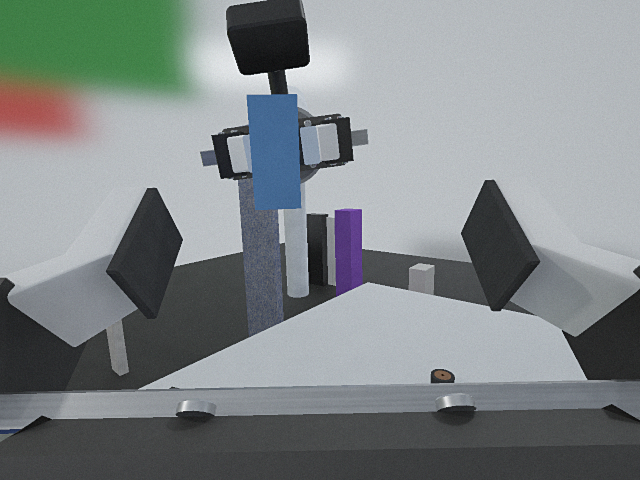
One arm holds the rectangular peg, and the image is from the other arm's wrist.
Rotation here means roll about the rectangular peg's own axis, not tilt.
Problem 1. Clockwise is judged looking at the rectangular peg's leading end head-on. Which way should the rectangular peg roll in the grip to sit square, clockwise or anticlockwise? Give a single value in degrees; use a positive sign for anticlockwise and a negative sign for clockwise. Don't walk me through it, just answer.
6.3
